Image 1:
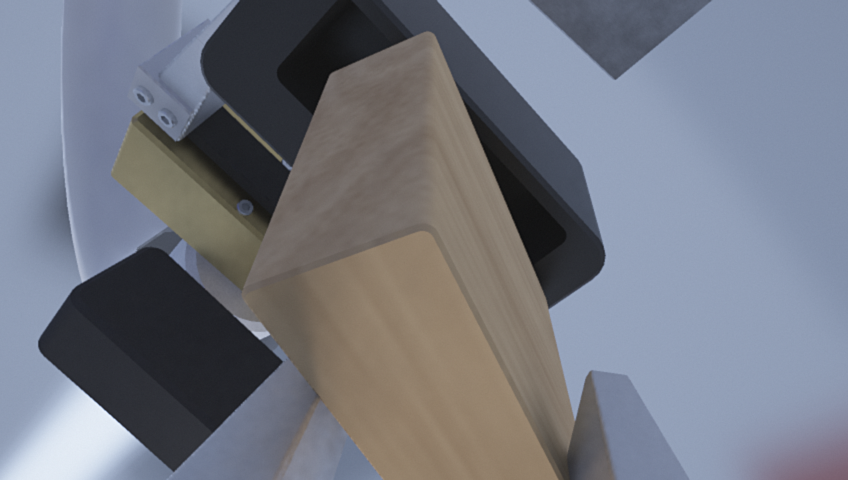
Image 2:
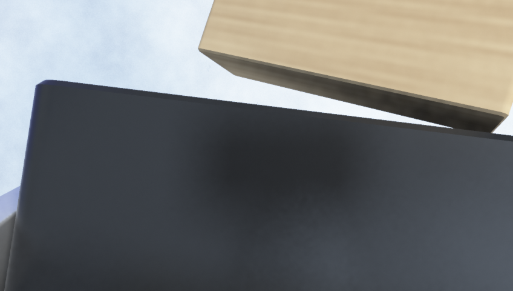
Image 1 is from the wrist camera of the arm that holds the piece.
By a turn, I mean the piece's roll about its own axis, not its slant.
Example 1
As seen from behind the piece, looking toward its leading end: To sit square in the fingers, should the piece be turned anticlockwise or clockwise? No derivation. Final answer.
clockwise
